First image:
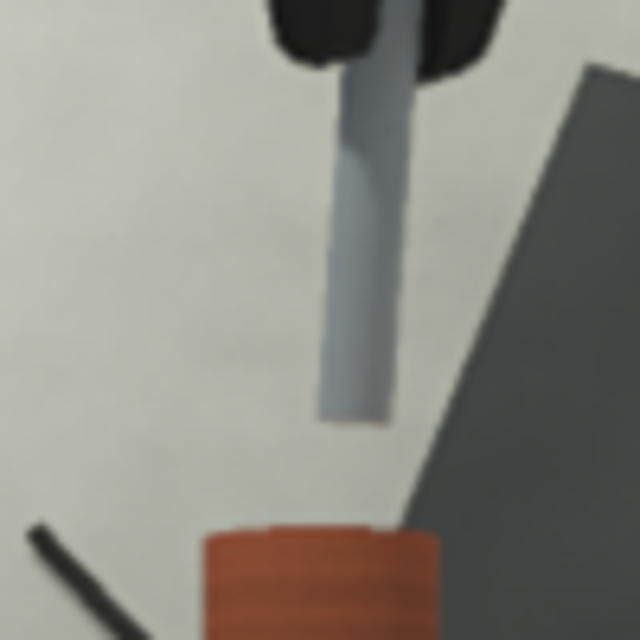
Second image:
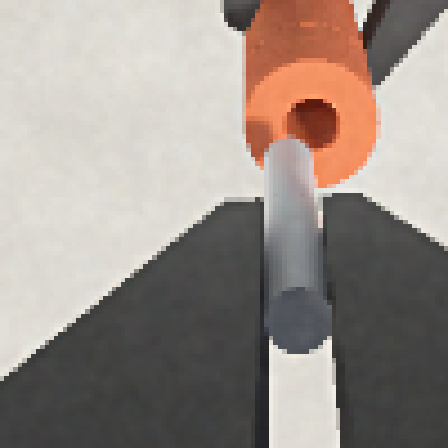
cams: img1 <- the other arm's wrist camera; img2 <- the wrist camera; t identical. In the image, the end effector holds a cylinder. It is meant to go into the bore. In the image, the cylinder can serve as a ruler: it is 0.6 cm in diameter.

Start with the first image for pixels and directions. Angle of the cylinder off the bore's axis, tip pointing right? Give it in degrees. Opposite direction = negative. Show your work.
Tip at (354, 423)
30 mm back along its center line: (380, 46)
If it were straight, that would be at (352, 59)
The difference has a component of 27.5 px right
At about 12.47 px/mm, that's 27.5 / 12.47 = 2.2 mm
Its rear end leans asin(2.2 / 30) = 4° that way, so its tip points left
=> -4
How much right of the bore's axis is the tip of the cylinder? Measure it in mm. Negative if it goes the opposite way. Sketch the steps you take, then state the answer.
Tip at (354, 423), bore at (320, 540)
Gap along the axis ≈ 9.4 mm
Pushed straight in, it lands at (354, 544)
Its miss has a component of 34.6 px right
Scale that way ≈ 13.17 px/mm
Offset = 34.6 / 13.17 = 2.6 mm
=> 2.6
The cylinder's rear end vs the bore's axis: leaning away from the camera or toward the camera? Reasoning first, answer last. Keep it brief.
Tip at (354, 423)
30 mm back along its center line: (380, 46)
If it were straight, that would be at (352, 59)
The difference has a component of 16.5 px toward the camera
At about 4.56 px/mm, that's 16.5 / 4.56 = 3.6 mm
Its rear end leans asin(3.6 / 30) = 7° that way, so its tip points away from the camera
=> toward
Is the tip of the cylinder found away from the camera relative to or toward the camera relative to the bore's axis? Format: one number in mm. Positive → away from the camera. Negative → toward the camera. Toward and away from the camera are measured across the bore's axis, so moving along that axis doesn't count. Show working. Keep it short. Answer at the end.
The first image: tip at (354, 423), bore at (320, 540)
The second image: tip at (288, 161), bore at (312, 125)
Let g be the gap along the axis, d the offset away from the first image's camera, and s the offset to the right in the first image
s ≈ 2.6 mm
In the first image it looks 9.0 mm out along the axis: 0.99 g - 0.13 d = 9.0
In the second image it looks 4.0 mm out along the axis: 0.39 g + 0.77 d - 0.51 s = 4.0
Solving: g = 9.4 mm, d = 2.2 mm
=> 2.2
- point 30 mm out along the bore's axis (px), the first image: (320, 161)
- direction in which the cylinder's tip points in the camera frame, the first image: [-0.07, 0.99, -0.12]
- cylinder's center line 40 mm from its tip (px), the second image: (296, 279)
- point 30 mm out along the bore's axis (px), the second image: (324, 232)
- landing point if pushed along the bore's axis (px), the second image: (286, 131)
